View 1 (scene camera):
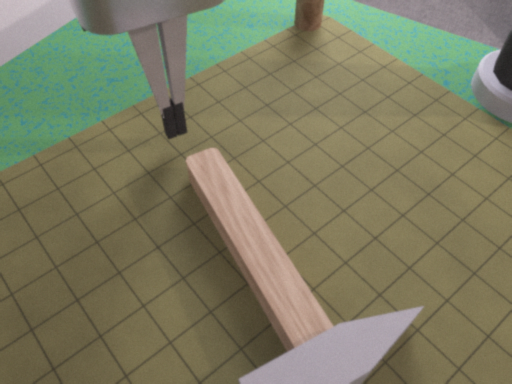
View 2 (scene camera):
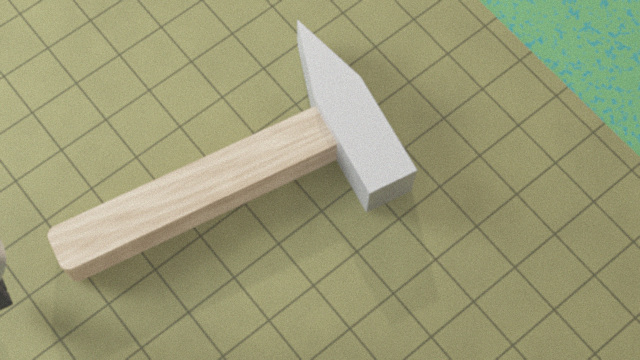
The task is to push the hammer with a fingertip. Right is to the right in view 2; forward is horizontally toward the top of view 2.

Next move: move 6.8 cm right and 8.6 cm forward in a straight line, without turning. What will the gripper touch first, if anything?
The hammer
